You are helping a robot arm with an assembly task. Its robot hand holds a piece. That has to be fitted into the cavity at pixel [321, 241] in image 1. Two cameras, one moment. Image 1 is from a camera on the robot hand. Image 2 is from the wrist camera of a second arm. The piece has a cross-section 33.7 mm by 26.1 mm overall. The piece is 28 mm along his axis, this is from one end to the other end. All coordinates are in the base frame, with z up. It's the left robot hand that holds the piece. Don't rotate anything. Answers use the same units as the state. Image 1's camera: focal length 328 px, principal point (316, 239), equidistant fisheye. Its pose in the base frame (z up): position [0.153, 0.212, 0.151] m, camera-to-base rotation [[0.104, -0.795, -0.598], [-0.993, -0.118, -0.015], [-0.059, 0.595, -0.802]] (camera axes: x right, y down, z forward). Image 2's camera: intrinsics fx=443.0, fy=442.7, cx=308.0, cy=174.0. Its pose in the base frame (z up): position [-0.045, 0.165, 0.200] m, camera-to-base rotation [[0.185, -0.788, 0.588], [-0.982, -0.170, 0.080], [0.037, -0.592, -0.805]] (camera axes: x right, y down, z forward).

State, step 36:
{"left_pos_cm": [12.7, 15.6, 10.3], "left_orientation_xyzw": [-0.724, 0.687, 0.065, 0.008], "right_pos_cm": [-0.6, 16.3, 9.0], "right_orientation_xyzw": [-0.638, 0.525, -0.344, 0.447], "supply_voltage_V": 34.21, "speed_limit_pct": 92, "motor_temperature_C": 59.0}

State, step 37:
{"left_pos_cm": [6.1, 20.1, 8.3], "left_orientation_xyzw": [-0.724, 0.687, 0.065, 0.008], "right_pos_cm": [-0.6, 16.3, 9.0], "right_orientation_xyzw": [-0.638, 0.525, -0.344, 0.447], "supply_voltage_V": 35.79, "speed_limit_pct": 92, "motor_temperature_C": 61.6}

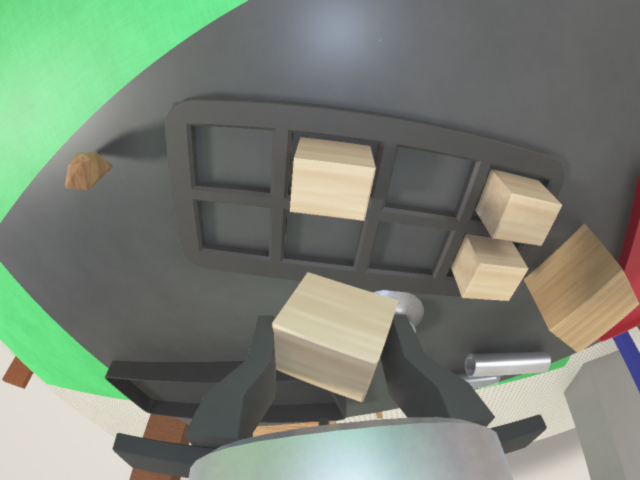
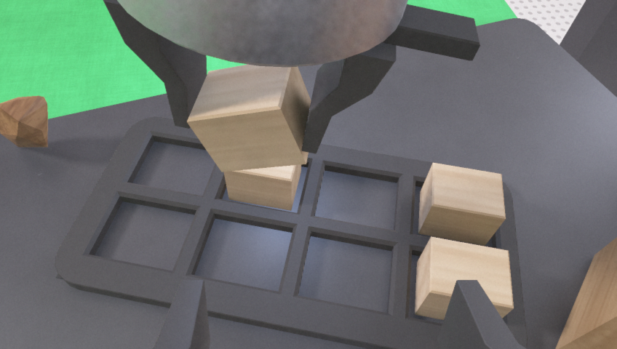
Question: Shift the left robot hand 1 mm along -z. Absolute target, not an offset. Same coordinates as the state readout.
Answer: [6.1, 20.1, 8.2]

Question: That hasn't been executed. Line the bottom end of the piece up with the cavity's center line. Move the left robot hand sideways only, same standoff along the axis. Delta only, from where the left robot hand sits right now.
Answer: [-1.6, 1.1, 0.0]
